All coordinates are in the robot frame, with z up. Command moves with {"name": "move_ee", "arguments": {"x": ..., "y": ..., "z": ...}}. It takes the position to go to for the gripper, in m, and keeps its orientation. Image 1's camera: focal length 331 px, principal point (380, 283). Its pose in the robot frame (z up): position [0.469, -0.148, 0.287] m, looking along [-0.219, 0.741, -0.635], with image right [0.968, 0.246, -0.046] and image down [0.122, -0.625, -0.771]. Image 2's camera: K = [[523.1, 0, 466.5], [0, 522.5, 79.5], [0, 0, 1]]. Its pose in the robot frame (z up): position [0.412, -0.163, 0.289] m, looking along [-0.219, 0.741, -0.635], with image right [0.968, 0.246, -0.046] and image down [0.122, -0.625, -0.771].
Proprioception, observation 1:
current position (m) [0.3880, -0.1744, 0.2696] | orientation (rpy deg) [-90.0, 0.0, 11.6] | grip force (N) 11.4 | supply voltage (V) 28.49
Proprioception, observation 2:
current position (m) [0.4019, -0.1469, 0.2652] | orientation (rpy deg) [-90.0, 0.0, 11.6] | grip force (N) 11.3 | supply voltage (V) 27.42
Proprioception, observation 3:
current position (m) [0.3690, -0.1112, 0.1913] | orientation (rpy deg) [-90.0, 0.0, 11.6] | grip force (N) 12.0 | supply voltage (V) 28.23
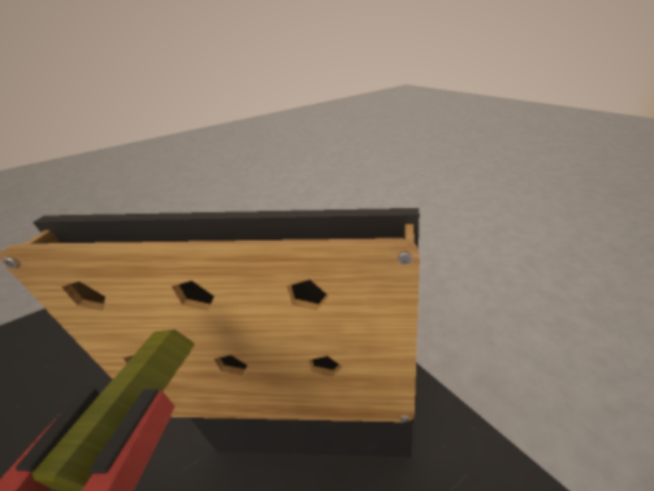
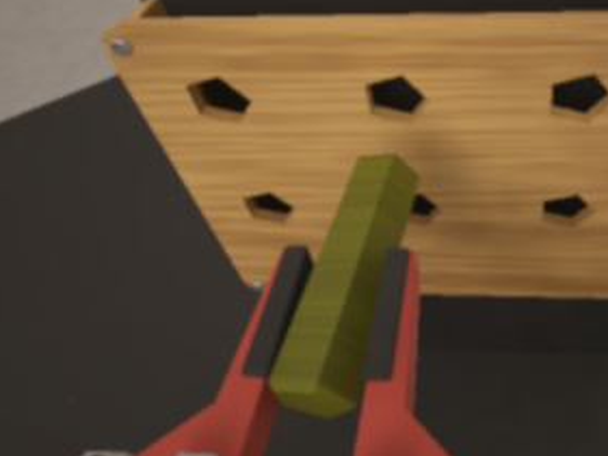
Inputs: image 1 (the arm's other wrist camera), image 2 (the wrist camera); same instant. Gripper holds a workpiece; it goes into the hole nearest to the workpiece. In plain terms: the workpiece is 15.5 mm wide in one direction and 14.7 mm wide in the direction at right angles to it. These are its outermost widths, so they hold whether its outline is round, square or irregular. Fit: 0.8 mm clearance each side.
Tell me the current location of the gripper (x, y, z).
[0.3690, -0.1112, 0.1913]
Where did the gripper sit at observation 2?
[0.4019, -0.1469, 0.2652]
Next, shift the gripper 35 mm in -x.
{"name": "move_ee", "arguments": {"x": 0.3340, "y": -0.1112, "z": 0.1913}}
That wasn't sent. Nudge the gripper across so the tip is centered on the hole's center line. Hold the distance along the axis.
{"name": "move_ee", "arguments": {"x": 0.3685, "y": -0.1113, "z": 0.1967}}
